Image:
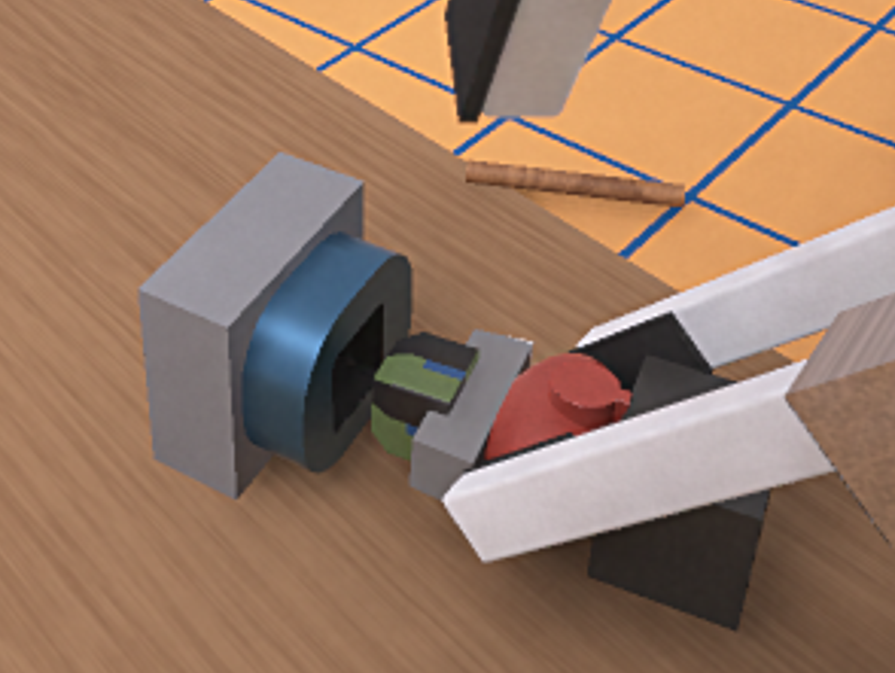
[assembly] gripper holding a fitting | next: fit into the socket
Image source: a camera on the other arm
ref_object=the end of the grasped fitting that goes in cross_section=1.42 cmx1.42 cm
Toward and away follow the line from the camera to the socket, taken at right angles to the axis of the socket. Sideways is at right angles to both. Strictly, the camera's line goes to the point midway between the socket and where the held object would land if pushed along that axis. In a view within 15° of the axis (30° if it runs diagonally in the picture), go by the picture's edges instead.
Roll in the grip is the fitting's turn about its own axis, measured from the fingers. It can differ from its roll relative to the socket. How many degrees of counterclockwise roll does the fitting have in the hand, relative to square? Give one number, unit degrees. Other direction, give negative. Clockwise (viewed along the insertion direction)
0
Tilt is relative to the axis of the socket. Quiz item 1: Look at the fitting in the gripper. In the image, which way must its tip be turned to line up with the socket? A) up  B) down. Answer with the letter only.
A
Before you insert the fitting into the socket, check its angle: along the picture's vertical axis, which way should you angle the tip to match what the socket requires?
Up
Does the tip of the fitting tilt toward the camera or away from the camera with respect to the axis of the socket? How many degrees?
toward, 5°
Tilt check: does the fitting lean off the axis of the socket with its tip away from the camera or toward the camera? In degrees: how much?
toward, 5°
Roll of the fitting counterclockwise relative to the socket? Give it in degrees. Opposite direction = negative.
-4
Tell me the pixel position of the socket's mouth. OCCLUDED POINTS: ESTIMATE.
x=358, y=368
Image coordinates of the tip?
x=384, y=384
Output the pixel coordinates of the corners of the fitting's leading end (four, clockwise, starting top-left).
x=398, y=338, x=395, y=390, x=370, y=432, x=373, y=378
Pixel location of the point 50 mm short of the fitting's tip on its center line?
x=712, y=494
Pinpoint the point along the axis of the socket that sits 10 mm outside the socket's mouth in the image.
x=414, y=392
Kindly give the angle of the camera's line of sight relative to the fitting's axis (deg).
75°
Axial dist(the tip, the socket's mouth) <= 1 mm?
no
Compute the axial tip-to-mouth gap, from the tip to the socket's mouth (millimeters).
6 mm
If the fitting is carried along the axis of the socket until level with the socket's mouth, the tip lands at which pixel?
x=353, y=371
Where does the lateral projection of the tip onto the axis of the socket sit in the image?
x=389, y=381
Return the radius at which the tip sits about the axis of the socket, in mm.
2 mm
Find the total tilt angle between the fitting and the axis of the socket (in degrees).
6°
